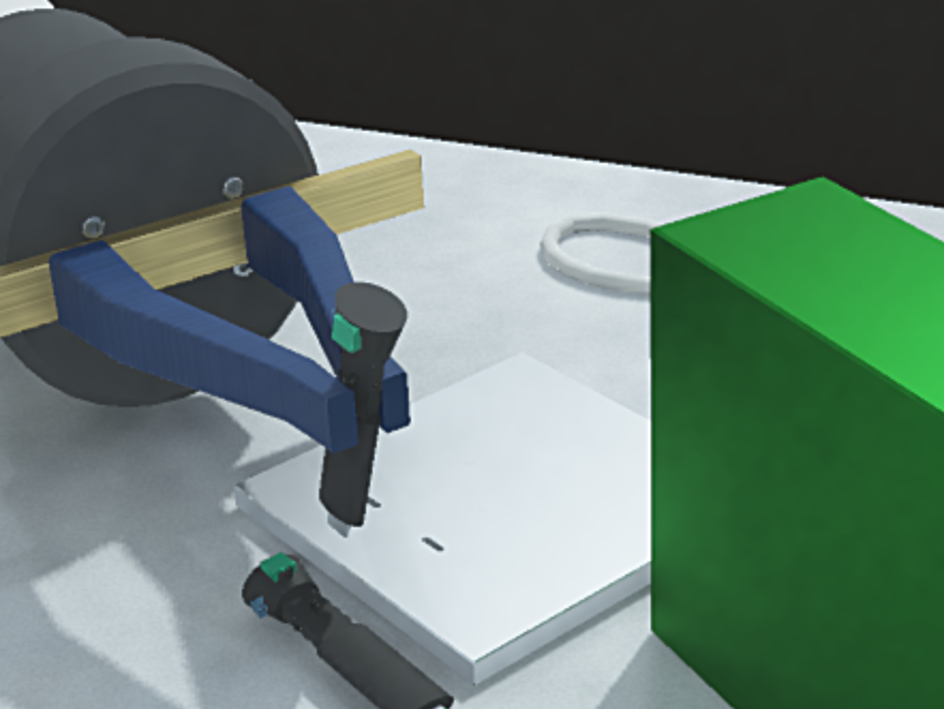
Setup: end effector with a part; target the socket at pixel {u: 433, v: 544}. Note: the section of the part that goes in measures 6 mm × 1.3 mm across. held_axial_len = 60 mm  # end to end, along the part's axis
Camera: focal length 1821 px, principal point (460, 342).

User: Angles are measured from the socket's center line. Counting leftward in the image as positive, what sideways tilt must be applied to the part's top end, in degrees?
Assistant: 10°
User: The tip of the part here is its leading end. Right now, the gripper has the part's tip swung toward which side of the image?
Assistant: Left
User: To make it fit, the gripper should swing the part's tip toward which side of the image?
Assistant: Right
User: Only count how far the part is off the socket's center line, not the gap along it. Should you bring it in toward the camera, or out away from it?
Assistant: Out away from it
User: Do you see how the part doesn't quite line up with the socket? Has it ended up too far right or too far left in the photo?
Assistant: It's ended up too far left.
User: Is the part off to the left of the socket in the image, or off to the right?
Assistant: It's off to the left.
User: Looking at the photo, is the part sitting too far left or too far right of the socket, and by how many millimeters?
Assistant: Too far left, 19.3 mm
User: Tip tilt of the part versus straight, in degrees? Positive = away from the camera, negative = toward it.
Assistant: +13°
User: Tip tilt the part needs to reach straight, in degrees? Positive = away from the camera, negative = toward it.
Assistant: -13°
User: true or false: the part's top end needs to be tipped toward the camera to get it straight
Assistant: false
